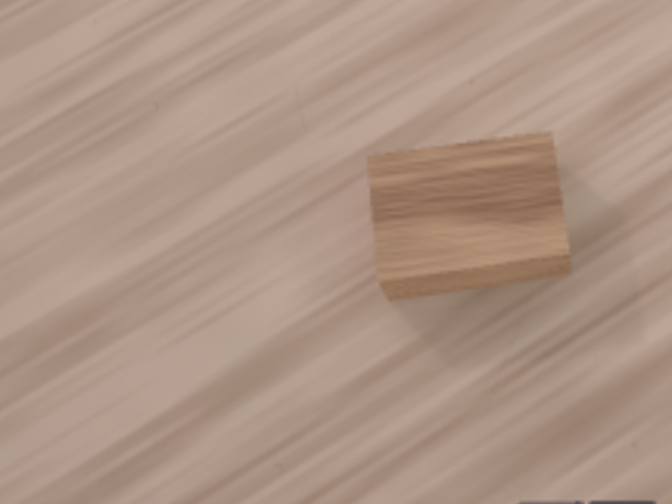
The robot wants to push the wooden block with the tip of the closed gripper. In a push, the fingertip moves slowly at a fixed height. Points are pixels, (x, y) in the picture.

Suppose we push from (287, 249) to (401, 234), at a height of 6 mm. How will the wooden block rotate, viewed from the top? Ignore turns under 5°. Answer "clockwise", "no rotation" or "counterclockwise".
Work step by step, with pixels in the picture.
In the picture, it goes mostly right.
The center of mass is at (470, 216). Projected to the push's height, it's at (471, 221).
The push's line passes through the center of mass.
Pushing right, through the center of mass, slides it with almost no turn.
Answer: no rotation
